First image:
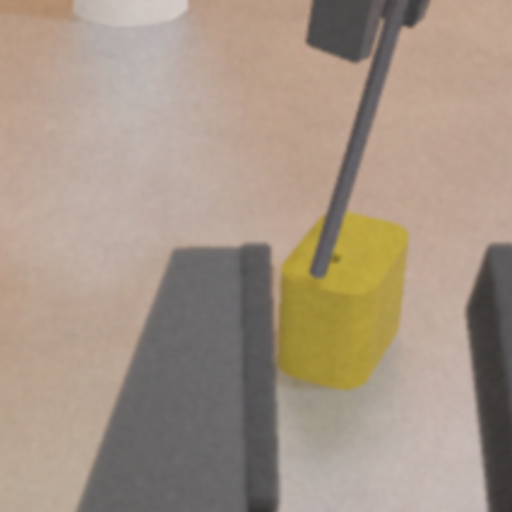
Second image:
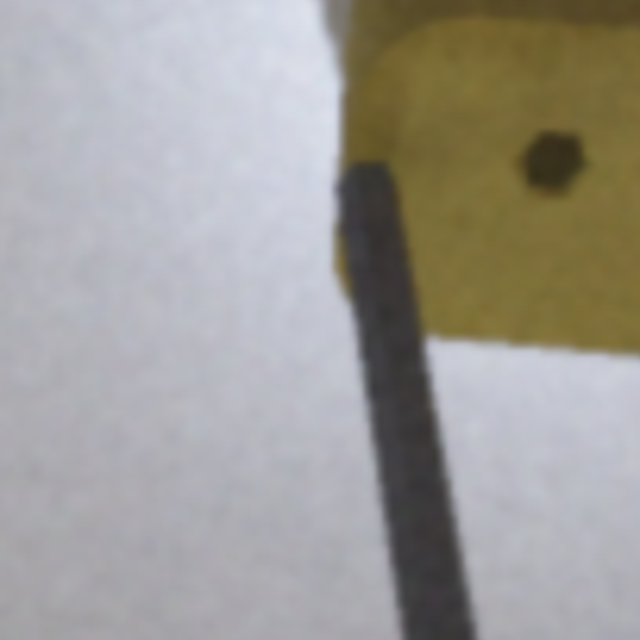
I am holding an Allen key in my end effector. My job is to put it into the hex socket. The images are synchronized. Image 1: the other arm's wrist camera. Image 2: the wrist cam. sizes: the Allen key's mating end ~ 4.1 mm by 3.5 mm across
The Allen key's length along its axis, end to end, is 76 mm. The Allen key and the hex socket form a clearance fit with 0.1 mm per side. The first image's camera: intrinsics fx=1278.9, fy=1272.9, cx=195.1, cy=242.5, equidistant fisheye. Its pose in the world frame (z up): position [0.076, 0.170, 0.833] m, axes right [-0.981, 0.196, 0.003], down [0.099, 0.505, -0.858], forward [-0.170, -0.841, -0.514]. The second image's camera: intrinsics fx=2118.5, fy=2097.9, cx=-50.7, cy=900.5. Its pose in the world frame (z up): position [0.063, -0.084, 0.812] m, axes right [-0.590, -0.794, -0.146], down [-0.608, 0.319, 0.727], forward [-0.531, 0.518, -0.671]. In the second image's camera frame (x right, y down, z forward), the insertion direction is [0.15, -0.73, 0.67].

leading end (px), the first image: (317,275)

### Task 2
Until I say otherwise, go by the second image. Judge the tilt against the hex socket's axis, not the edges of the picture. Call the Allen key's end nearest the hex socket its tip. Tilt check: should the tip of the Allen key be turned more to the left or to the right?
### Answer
right

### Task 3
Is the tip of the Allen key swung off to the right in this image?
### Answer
No.
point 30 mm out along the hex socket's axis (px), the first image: (338,137)

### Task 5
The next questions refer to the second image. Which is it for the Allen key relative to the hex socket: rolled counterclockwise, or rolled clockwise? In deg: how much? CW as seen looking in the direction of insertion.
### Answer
0 deg
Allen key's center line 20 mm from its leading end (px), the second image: (402,409)
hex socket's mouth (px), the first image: (330,257)
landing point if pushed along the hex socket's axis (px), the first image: (316,283)
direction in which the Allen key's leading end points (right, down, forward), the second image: [0.00, -0.84, 0.54]
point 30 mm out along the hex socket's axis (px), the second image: (579,441)
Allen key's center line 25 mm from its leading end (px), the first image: (348,171)
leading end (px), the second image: (364,182)

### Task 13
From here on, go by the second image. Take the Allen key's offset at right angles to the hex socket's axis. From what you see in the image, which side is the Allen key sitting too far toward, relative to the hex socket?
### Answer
The left

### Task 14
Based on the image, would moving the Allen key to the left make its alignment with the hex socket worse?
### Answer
Yes
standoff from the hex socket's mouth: 2 mm
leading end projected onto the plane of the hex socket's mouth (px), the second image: (365,164)

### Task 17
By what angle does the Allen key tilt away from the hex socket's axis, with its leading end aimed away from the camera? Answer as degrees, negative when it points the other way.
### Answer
-11
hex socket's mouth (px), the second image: (553,163)
